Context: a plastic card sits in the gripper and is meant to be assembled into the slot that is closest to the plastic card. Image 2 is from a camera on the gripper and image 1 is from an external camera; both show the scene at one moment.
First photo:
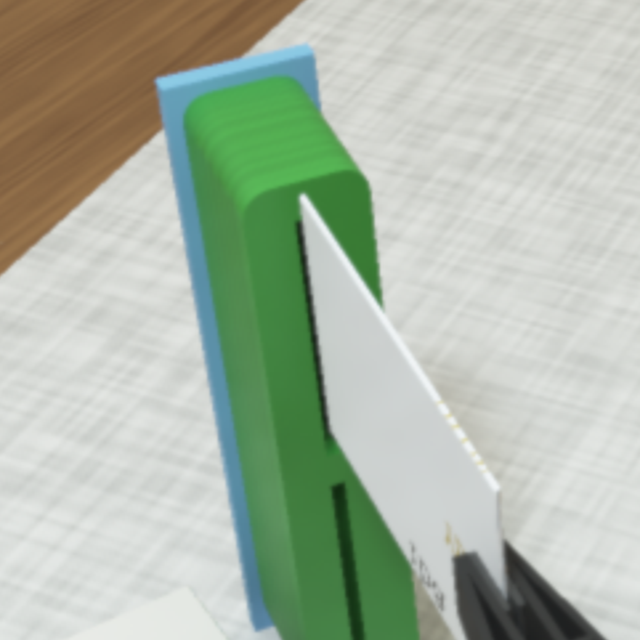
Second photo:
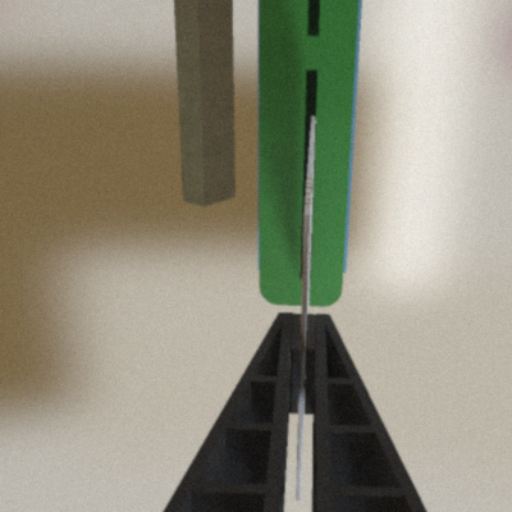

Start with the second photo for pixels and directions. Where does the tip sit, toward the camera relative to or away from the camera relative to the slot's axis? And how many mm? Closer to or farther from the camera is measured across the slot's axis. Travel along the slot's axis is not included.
Away, 9.4 mm
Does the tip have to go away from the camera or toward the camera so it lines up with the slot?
Toward
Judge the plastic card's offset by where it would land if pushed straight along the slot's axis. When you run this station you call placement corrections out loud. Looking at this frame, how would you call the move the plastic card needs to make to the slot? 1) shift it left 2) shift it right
1
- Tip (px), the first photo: [317, 316]
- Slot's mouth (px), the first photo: [319, 342]
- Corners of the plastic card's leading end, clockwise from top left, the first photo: [300, 202], [305, 201], [334, 422], [329, 423]
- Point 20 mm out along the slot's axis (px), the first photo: [356, 403]
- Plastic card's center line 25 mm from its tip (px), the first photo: [366, 394]
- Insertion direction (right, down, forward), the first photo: [-0.48, -0.55, 0.68]
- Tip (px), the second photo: [310, 220]
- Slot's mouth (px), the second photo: [308, 181]
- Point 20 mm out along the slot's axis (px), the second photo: [307, 201]
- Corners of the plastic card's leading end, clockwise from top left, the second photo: [311, 121], [315, 121], [308, 308], [305, 308]
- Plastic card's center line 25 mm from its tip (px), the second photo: [308, 251]
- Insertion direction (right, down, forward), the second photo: [-0.04, -0.47, 0.88]
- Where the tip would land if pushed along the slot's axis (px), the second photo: [310, 215]
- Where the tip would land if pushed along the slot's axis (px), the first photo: [309, 303]
